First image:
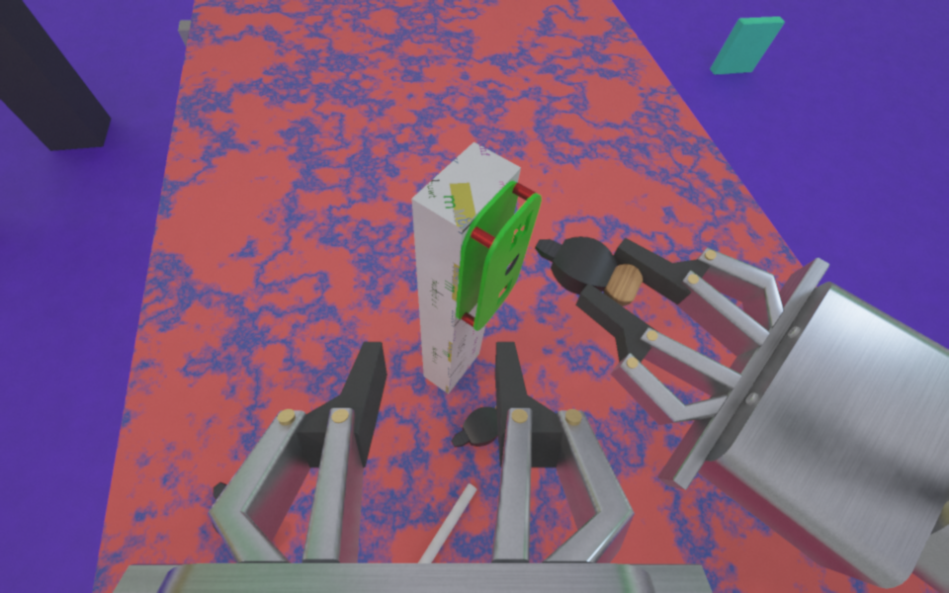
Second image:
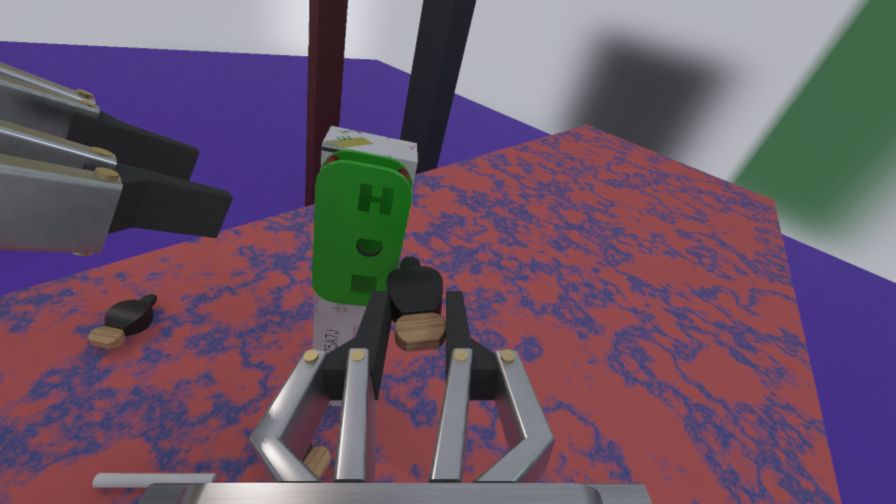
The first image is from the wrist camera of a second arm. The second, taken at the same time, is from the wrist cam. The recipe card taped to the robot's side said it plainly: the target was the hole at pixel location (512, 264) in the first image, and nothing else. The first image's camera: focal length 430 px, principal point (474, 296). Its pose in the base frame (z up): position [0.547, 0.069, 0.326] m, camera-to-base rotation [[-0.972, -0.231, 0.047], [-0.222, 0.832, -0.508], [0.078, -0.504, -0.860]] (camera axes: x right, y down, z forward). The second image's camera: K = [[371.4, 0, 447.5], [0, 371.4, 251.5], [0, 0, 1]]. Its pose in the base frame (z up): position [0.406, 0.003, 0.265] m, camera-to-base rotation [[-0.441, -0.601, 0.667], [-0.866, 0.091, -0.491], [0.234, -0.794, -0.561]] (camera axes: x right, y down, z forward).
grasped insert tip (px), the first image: (536, 243)
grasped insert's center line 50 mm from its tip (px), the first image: (630, 289)
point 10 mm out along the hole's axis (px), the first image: (529, 275)
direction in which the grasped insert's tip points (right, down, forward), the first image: [-0.87, -0.46, 0.18]
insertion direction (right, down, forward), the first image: [-0.82, -0.53, 0.24]
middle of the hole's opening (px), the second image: (369, 246)
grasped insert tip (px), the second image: (409, 258)
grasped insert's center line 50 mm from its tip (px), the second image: (421, 339)
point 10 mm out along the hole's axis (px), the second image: (367, 259)
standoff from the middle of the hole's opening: 2.6 mm
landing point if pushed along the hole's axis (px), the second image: (409, 255)
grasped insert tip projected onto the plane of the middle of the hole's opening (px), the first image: (532, 241)
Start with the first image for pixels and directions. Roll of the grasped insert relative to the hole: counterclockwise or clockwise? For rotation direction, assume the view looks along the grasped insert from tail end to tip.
counterclockwise
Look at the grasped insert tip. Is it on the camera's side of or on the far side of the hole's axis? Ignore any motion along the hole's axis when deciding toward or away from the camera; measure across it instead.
far side
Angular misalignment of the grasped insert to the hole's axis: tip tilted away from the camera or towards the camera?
towards
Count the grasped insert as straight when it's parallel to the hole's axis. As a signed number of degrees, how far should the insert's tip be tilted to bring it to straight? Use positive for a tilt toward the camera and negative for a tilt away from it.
-4°
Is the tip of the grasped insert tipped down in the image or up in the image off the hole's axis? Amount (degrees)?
down, 5°
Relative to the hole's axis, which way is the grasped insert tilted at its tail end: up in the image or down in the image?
up
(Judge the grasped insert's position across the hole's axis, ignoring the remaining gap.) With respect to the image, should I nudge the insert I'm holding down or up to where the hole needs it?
down
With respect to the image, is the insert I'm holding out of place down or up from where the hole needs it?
up
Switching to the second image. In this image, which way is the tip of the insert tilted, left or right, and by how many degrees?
Left, 6 degrees
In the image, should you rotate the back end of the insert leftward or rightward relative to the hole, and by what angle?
Leftward, 6°
